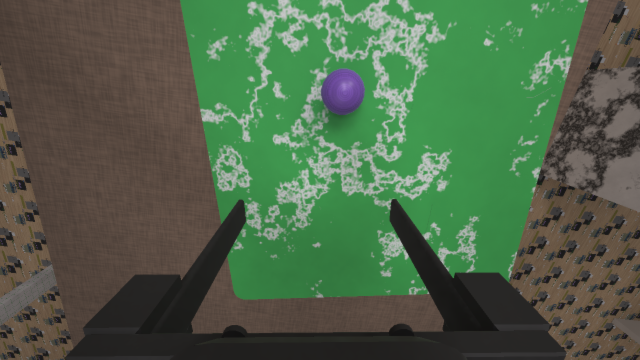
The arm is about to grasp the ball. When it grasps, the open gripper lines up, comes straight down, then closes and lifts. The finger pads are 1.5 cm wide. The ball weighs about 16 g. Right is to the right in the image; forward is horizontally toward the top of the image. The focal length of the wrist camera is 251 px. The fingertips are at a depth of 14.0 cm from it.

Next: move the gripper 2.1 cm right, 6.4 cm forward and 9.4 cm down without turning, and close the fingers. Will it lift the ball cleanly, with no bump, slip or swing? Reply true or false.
true

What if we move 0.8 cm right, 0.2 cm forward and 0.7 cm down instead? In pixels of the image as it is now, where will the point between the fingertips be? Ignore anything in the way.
(330, 201)

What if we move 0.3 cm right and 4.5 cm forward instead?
(324, 129)

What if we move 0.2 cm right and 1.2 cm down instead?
(320, 201)

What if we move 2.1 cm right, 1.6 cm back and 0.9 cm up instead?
(355, 244)

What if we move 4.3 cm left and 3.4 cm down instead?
(255, 188)

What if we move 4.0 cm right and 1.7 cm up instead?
(398, 225)

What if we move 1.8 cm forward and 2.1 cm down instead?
(317, 168)

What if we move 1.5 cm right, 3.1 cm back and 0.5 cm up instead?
(344, 262)
